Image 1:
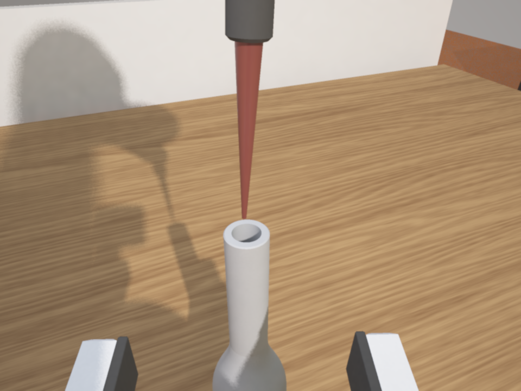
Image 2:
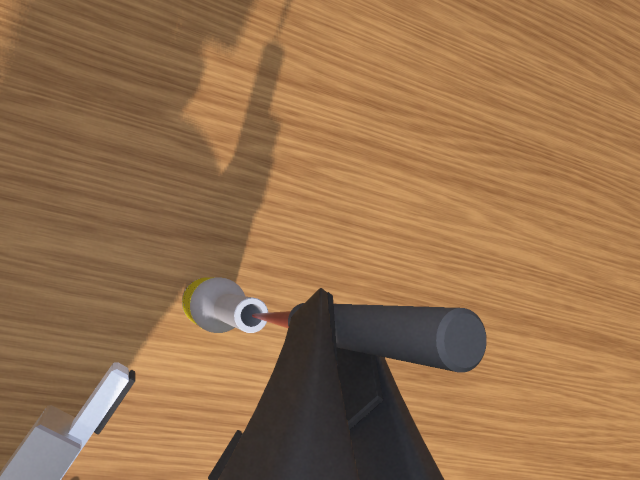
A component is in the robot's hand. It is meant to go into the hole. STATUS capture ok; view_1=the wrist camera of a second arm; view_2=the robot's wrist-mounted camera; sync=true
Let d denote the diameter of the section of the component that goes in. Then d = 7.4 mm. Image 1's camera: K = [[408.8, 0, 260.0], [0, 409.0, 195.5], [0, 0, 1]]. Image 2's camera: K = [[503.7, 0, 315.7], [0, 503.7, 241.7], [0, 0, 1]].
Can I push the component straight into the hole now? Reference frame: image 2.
Not yet. Swing the component's back end 4 degrees left, pivoting on its leading end. Then slide it straight in.
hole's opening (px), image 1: (246, 232)
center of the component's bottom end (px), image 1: (244, 217)
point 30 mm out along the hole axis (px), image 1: (244, 149)
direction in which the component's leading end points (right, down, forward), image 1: [-0.04, 0.87, 0.49]
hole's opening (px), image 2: (251, 315)
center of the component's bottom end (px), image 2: (253, 315)
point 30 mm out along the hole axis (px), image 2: (270, 321)
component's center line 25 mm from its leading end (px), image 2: (274, 317)
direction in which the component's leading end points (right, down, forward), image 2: [-0.42, 0.10, 0.90]
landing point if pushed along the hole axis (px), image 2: (250, 314)
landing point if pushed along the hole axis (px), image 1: (244, 232)
